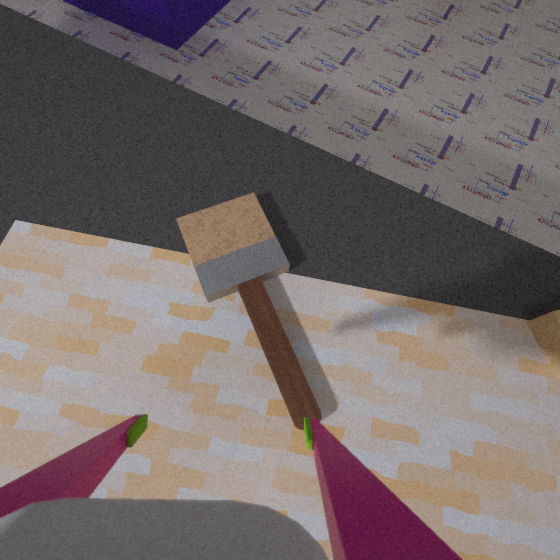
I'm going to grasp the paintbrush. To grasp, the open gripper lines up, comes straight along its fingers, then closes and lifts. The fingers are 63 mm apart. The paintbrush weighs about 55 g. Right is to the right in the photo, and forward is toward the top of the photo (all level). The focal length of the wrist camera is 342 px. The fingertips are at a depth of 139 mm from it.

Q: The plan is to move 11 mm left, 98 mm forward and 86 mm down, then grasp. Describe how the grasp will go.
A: It's held firmly, and lifts cleanly.
